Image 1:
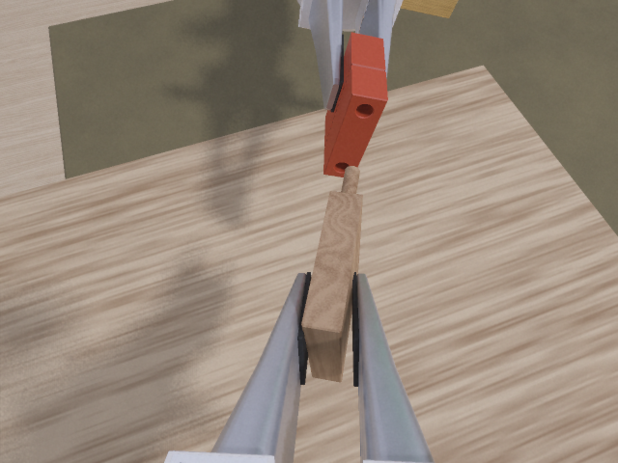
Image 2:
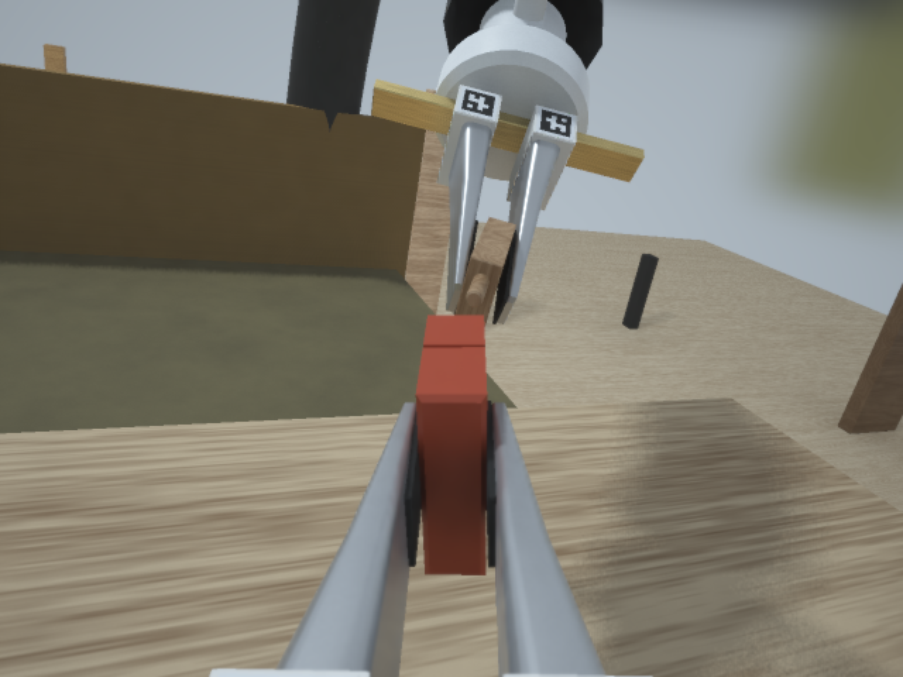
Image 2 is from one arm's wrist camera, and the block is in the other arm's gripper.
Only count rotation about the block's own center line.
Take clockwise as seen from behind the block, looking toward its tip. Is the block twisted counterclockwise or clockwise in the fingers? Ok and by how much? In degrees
0°

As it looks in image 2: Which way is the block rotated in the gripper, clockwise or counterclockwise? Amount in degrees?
0°
